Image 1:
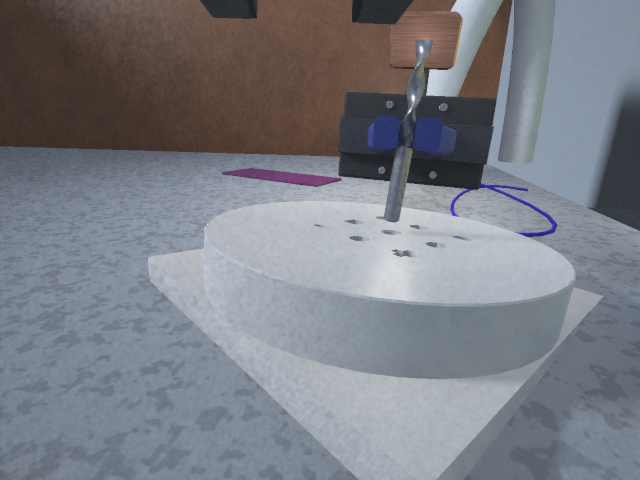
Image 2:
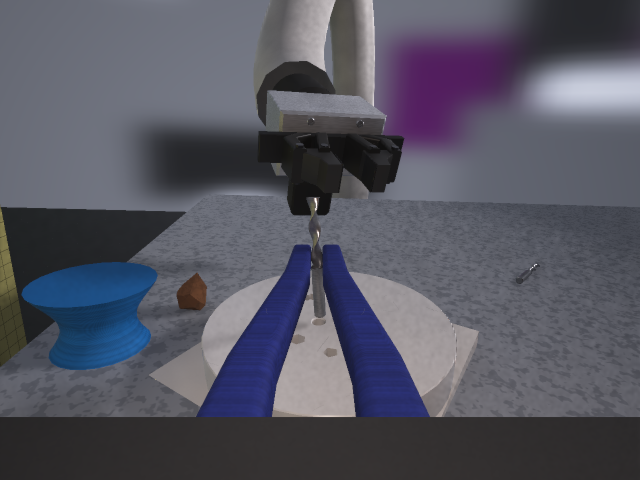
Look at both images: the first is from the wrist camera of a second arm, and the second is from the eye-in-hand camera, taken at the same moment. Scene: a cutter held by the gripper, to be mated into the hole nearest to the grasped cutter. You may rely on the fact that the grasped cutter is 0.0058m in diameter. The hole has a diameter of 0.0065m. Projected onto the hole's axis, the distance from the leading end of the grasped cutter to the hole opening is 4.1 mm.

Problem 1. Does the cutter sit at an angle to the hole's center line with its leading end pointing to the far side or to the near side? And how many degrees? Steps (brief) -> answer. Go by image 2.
If it were straight, the cutter would be seen about 59° from end-on
It's seen about 58° from end-on
Its tail end leans 59 - 58 = 1° to the near side, so its leading end points to the far side
Answer: 1° to the far side
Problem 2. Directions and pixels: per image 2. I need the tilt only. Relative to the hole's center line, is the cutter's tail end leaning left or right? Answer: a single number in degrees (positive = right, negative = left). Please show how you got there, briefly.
Leading end at [320, 315]
50 mm back along its center line: [314, 220]
If it were straight, that would be at [320, 219]
The difference has a component of 6.0 px left
At about 2.2 px/mm, that's 6.0 / 2.2 = 2.7 mm
Its tail end leans asin(2.7 / 50) = 3° that way, so its leading end points right
Answer: -3
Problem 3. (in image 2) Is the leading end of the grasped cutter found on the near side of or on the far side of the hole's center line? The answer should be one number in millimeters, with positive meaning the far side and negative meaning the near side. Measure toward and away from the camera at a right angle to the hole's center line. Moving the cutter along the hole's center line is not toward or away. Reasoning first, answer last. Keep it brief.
Image 2: leading end at [320, 315], hole at [318, 321]
Image 1: leading end at [390, 220], hole at [391, 232]
Let g be the gap along the axis, d the offset away from image 2's camera, and s the offset to the right in image 2
s ≈ 0.8 mm
In image 2 it looks 2.9 mm out along the axis: 0.85 g + 0.53 d = 2.9
In image 1 it looks 4.3 mm out along the axis: 0.97 g - 0.23 d + 0.01 s = 4.3
Solving: g = 4.1 mm, d = -1.2 mm
Answer: -1.2
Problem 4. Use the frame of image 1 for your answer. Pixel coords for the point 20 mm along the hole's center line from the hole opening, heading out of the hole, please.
[398, 178]
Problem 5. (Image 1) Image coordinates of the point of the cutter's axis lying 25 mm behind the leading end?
[403, 152]
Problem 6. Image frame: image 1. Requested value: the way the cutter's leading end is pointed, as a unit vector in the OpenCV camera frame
[-0.13, 0.95, 0.27]
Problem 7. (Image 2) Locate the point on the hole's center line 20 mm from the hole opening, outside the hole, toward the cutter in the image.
[318, 285]
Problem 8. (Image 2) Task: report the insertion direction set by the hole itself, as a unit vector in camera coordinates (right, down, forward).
[0.00, 0.94, 0.34]
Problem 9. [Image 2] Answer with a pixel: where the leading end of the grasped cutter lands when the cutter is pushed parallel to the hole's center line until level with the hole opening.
[320, 322]
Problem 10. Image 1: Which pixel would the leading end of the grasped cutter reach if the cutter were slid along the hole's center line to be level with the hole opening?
[389, 231]
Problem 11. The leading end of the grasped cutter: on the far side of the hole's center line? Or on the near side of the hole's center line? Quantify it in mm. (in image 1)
1.1 mm to the far side
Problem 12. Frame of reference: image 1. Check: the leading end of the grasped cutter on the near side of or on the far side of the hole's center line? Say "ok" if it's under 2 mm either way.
ok
